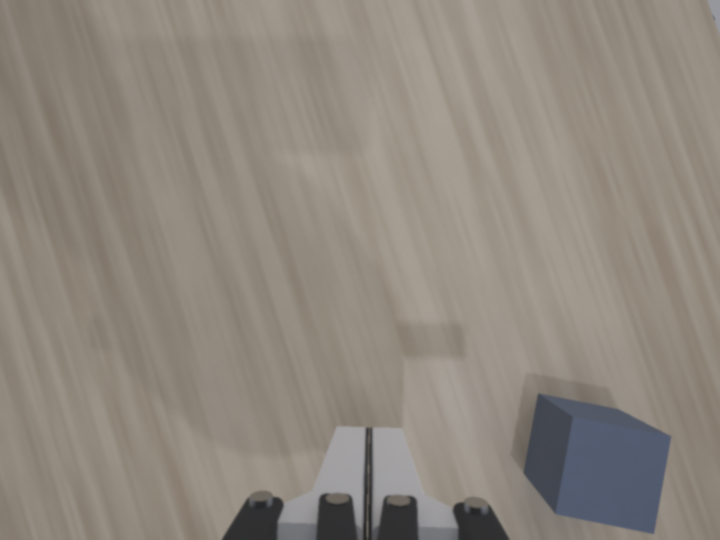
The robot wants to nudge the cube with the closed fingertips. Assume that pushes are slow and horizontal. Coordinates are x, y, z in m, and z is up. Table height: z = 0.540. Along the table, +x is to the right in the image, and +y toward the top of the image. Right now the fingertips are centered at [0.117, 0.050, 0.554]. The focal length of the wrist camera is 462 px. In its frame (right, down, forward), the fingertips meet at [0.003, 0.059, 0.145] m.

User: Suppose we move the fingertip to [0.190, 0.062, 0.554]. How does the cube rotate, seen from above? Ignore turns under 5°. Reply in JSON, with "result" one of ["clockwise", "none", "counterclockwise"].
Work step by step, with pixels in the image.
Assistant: The push goes from [368, 457] to [602, 418].
In the image, it goes mostly right.
The center of mass is at [590, 456].
The push's line passes above the center of mass.
Pushing right, above the center of mass, turns it clockwise.
Answer: {"result": "clockwise"}
